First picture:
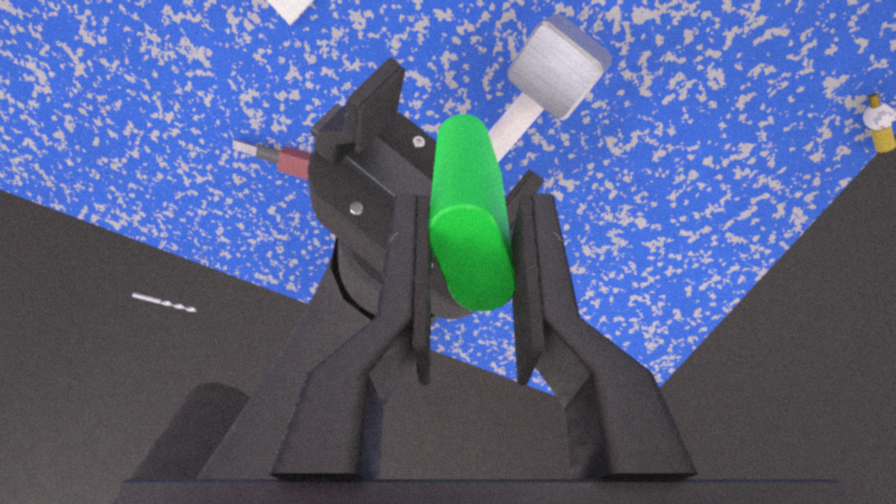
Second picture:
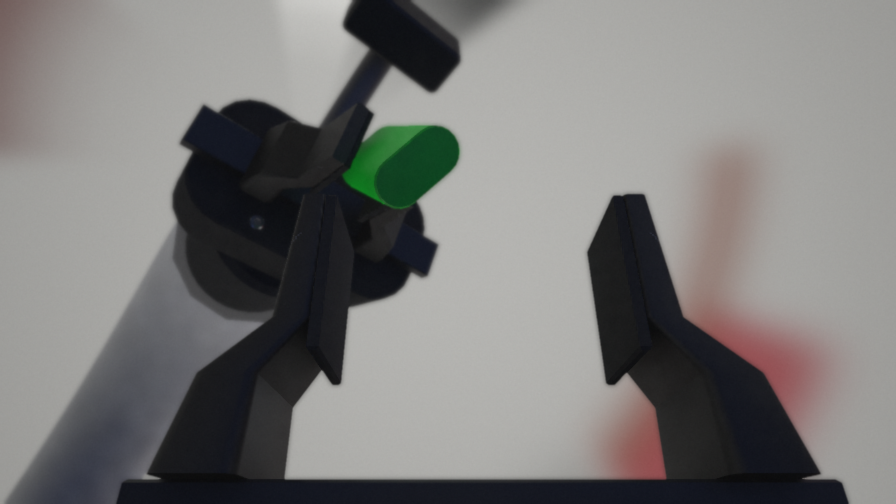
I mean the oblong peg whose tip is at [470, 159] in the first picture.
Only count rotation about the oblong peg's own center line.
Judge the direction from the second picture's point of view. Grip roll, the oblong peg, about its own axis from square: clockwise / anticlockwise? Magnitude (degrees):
19.2° clockwise
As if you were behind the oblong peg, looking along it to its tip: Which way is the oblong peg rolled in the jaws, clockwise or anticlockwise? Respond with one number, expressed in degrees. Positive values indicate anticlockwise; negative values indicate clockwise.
19.2
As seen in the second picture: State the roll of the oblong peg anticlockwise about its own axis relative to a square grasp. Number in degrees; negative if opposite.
-19.2
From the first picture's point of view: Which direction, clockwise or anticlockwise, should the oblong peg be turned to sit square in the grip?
Clockwise
